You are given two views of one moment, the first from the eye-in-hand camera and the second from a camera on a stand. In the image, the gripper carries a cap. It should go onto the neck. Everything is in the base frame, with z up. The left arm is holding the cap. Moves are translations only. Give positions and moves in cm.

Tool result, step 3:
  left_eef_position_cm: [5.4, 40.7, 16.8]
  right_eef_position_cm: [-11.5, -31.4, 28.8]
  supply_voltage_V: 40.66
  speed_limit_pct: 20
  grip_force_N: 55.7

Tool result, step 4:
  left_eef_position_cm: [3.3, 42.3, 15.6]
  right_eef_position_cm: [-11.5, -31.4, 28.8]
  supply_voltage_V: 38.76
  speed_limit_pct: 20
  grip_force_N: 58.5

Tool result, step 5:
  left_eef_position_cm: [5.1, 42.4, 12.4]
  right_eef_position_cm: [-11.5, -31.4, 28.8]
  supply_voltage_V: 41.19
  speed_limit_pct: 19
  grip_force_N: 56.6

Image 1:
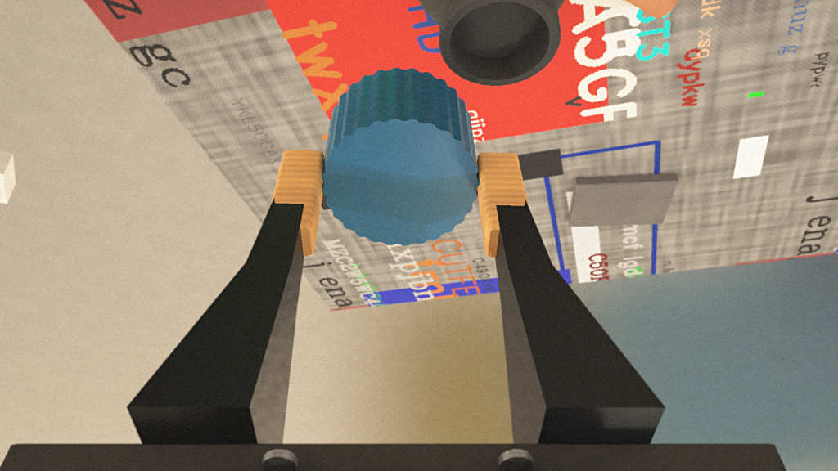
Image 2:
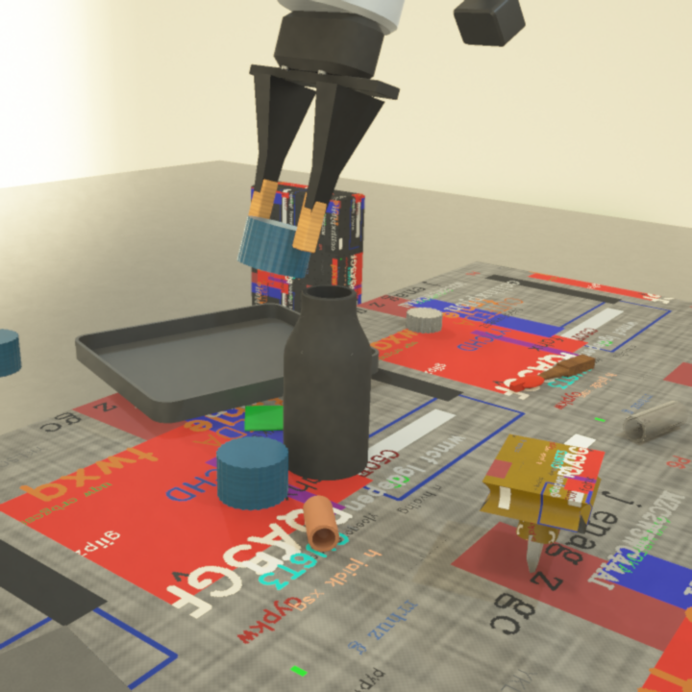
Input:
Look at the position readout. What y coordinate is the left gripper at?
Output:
42.4 cm
